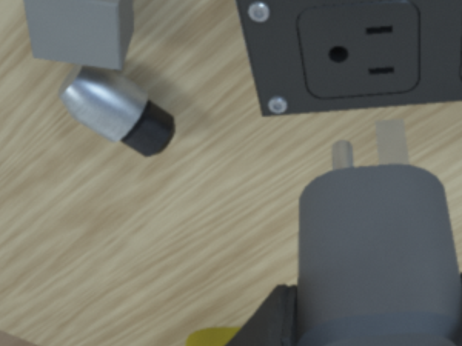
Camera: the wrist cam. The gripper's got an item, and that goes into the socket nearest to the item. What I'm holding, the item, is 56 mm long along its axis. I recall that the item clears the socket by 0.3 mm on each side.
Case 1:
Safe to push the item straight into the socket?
Yes. It's lined up and straight, so guide it straight in.
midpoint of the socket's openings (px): (360, 52)
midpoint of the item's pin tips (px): (367, 144)
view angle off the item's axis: 43°
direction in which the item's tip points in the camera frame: [-0.05, -0.75, 0.66]
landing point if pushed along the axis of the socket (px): (360, 52)
